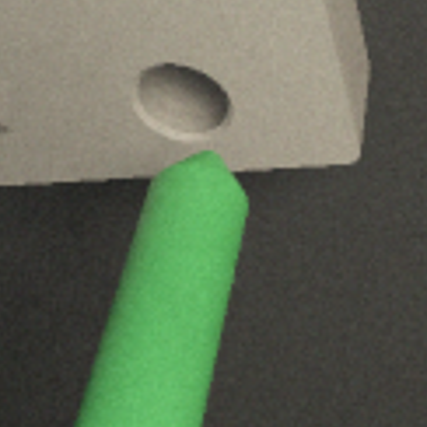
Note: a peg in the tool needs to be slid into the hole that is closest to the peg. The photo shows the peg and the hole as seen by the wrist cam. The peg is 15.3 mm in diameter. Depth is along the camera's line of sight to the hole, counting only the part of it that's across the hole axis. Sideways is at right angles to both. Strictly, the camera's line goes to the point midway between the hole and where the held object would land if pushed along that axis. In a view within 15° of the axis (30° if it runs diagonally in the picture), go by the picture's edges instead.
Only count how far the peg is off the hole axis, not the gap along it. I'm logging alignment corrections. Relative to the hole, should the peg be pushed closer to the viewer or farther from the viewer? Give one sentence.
It should be pushed farther from the viewer.
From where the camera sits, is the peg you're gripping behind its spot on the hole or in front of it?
In front
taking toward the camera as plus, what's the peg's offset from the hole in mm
+4.7 mm
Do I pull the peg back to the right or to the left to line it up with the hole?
left
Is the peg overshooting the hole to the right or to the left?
right
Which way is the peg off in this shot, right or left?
It's off to the right.
